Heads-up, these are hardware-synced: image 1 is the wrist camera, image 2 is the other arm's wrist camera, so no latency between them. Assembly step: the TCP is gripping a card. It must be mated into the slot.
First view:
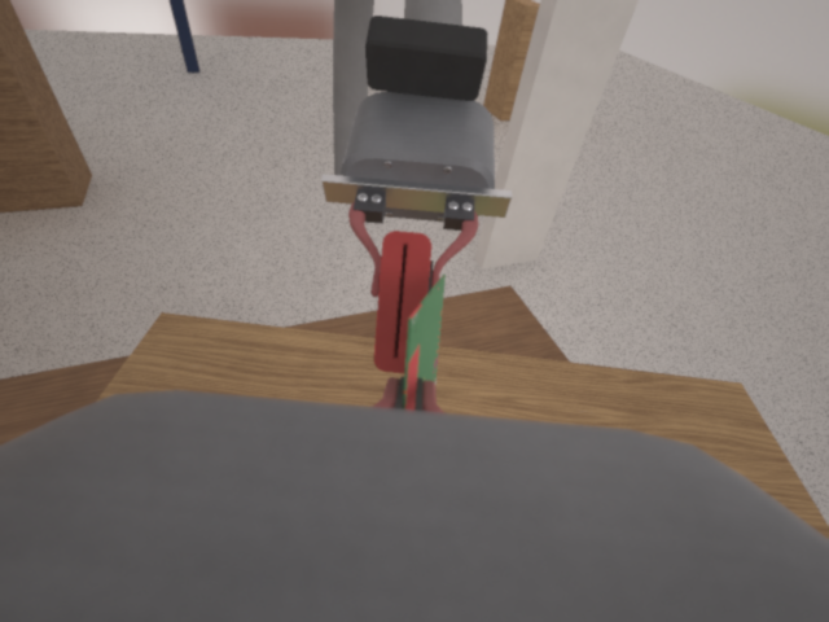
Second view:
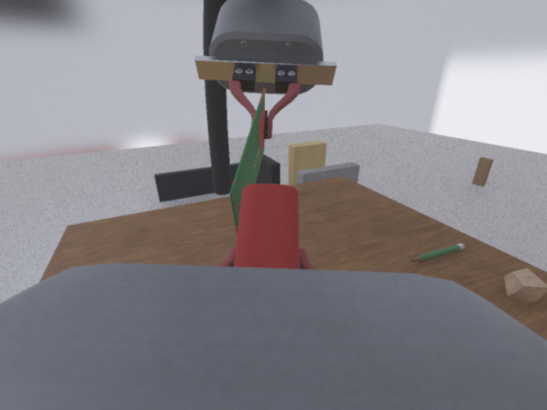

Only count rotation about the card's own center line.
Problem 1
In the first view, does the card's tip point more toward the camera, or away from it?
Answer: away
